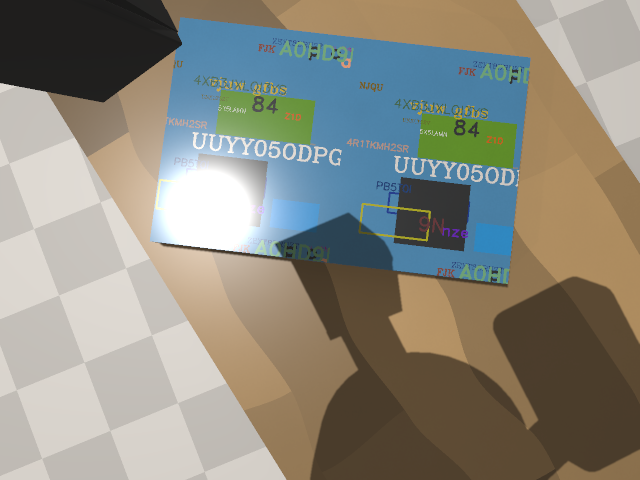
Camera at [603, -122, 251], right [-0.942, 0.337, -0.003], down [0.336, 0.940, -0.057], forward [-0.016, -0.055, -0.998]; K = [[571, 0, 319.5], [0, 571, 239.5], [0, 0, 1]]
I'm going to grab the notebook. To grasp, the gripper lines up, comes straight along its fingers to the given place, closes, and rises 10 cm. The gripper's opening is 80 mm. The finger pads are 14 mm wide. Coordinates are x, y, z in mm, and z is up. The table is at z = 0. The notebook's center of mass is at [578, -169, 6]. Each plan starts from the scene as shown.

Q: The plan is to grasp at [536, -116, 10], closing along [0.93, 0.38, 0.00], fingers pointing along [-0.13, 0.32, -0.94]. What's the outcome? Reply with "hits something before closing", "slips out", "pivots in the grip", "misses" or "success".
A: slips out

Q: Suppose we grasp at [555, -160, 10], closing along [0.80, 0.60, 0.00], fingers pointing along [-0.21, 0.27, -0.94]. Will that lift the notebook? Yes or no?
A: No
